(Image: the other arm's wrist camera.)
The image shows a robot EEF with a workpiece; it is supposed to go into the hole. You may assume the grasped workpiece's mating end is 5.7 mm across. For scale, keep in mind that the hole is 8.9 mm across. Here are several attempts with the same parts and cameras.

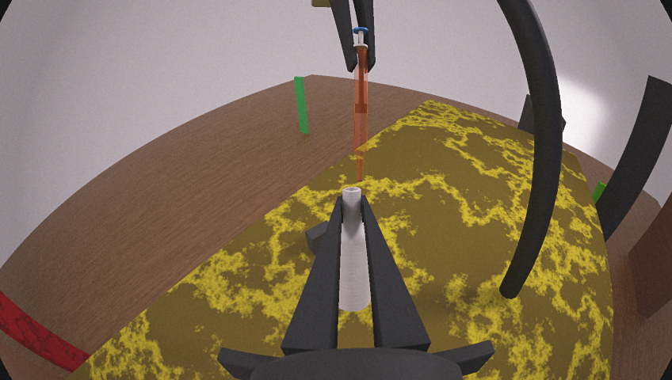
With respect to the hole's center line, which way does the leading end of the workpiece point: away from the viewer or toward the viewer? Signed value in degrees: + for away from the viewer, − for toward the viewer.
-1

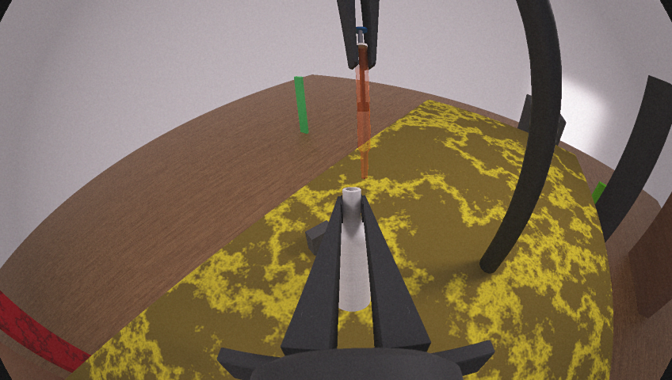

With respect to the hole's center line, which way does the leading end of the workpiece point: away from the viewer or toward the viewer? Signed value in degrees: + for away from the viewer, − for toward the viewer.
0

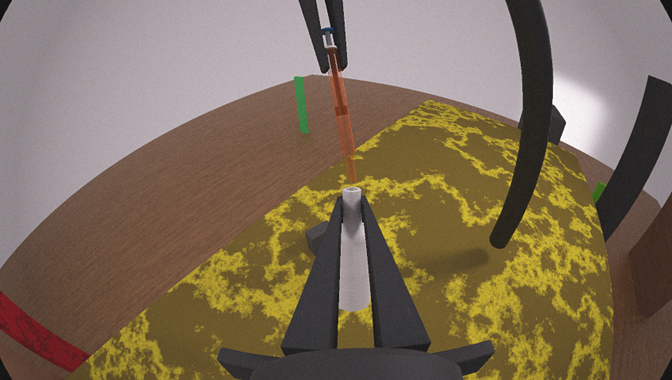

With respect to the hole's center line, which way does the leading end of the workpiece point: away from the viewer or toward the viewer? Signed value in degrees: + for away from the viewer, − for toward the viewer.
4
